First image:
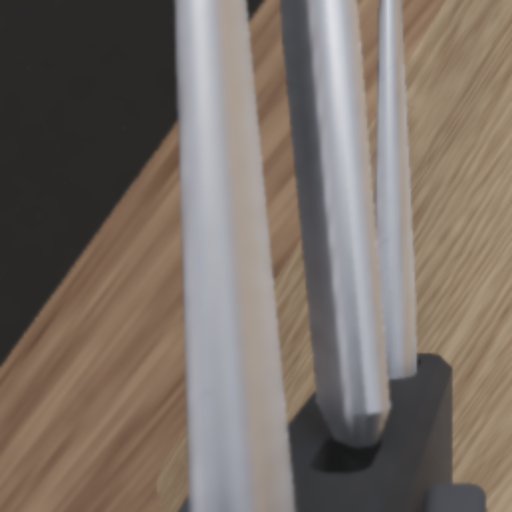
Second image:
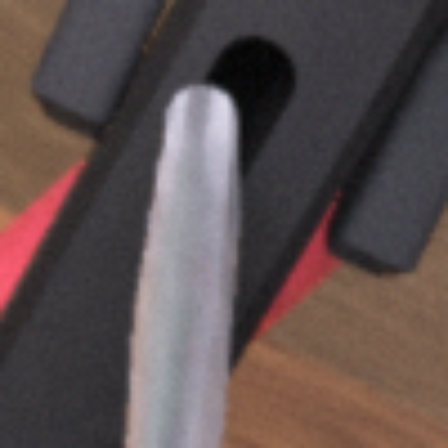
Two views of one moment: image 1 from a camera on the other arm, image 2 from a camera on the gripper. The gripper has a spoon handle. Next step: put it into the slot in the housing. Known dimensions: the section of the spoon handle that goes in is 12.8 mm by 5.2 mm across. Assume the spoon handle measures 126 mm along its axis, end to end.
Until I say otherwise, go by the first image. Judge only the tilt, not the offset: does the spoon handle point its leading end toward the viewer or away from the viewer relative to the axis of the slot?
toward
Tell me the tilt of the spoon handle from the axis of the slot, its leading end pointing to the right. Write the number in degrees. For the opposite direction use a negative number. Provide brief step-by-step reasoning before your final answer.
Leading end at [355, 440]
30 mm back along its center line: [330, 158]
If it were straight, that would be at [347, 158]
The difference has a component of 17.3 px to the left
At about 9.77 px/mm, that's 17.3 / 9.77 = 1.8 mm
Its rear end leans asin(1.8 / 30) = 3° that way, so its leading end points to the right
Answer: 3
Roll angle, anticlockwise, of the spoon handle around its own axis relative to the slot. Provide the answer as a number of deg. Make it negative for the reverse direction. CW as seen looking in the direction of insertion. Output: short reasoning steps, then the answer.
Across its leading end, its midline runs from [342, 442] to [368, 438]
Matched to the slot, that would run from [341, 441] to [369, 440]
So it's rolled about 31° anticlockwise
Answer: 31
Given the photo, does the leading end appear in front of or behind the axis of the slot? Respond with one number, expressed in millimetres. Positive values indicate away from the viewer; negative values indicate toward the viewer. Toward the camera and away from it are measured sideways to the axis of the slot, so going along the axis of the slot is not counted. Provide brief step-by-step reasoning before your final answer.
The first image: leading end at [355, 440], slot at [347, 453]
The second image: leading end at [206, 150], slot at [229, 120]
Let g be the gap along the axis, d the offset away from the first image's camera, and s the offset to the right in the first image
s ≈ 0.9 mm
In the first image it looks 1.3 mm out along the axis: 0.95 g + 0.3 d = 1.3
In the second image it looks 2.7 mm out along the axis: 0.21 g + 0.97 d - 0.08 s = 2.7
Solving: g = 0.5 mm, d = 2.7 mm
Answer: 2.7
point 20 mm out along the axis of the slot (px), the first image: [341, 266]
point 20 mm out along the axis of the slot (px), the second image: [213, 179]
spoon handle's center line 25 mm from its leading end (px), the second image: [192, 266]
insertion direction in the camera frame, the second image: [-0.06, -0.36, 0.93]
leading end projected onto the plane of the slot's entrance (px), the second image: [206, 148]
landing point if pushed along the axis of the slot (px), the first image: [355, 445]
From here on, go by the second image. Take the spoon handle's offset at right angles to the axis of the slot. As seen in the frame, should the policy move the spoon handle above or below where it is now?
Above
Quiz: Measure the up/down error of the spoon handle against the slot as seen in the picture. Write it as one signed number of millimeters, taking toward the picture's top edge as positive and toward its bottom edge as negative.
-2.2 mm
